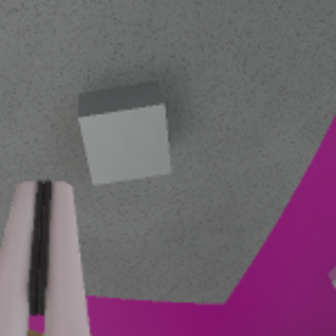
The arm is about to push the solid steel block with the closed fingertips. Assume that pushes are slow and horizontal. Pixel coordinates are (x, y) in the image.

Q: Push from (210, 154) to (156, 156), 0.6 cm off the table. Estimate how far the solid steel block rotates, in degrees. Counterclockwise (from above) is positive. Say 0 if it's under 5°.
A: -20
